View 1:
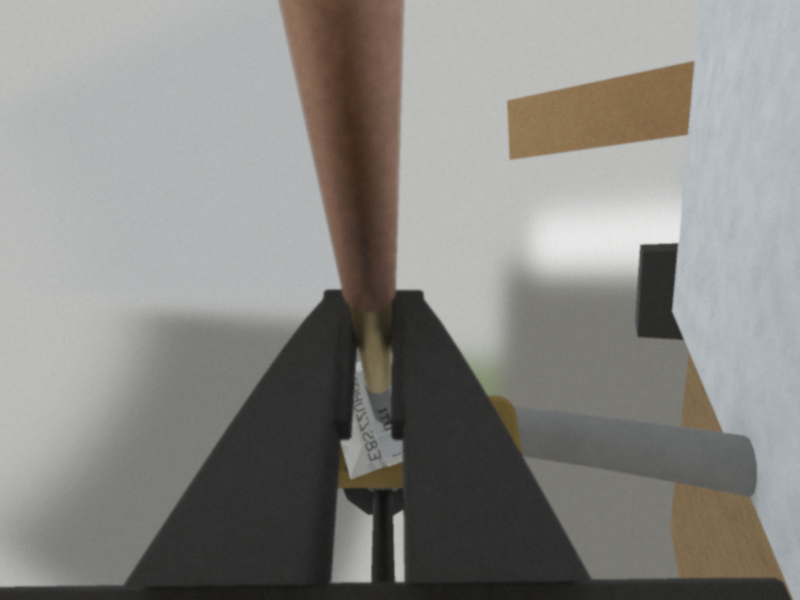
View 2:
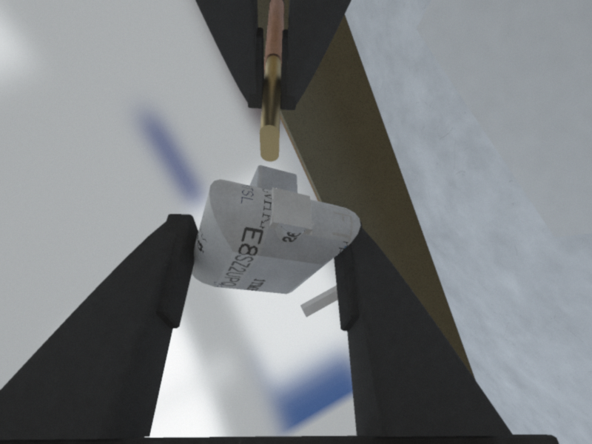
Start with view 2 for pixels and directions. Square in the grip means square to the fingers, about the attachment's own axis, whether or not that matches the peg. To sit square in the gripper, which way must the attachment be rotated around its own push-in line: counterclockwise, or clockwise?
It must be rotated counterclockwise, by 19 degrees.

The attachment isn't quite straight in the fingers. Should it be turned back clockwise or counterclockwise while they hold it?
It should be turned back counterclockwise, 19 degrees.

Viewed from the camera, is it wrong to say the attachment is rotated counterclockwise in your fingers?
Yes

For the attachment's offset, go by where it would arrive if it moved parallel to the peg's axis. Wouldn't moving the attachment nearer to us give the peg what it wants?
No

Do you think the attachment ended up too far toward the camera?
Yes

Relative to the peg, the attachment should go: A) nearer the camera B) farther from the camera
B

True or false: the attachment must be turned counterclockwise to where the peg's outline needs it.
True

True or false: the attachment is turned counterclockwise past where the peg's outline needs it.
False

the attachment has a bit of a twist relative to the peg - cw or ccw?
cw

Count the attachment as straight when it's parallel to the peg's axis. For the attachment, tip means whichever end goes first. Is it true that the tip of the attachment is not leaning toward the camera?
No

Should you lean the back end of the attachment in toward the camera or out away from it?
toward

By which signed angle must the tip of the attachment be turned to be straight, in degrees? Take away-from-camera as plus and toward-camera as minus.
+2°
